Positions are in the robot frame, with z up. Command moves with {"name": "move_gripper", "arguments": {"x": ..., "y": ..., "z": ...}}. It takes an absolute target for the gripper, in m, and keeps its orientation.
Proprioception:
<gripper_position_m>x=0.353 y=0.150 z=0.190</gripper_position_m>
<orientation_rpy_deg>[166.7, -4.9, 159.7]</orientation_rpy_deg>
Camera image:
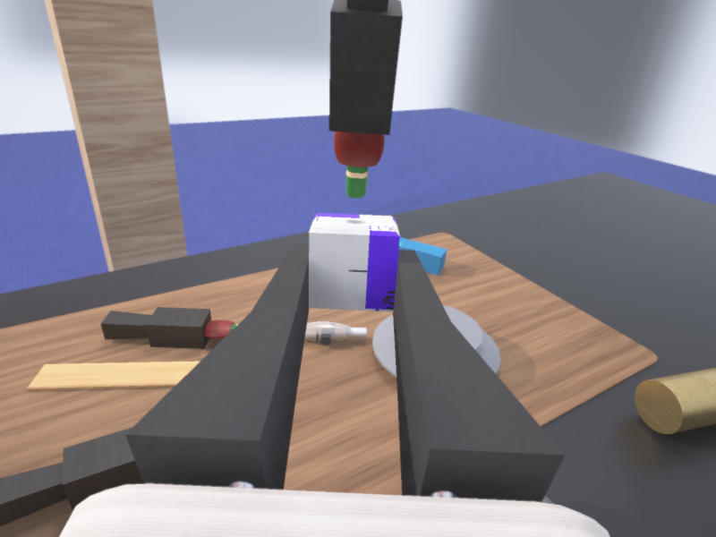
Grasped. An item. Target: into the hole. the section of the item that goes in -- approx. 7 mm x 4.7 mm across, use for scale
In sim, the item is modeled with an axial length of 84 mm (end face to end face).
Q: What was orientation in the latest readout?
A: [166.7, -4.9, 159.7]
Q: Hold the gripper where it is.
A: {"name": "move_gripper", "arguments": {"x": 0.353, "y": 0.150, "z": 0.190}}
